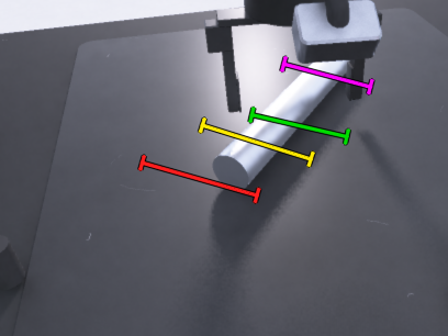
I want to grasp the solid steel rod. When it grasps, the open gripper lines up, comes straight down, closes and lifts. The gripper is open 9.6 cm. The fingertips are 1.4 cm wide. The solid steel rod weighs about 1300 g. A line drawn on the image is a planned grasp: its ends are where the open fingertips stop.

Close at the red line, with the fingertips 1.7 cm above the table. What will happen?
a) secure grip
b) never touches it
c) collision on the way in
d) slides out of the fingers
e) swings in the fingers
b
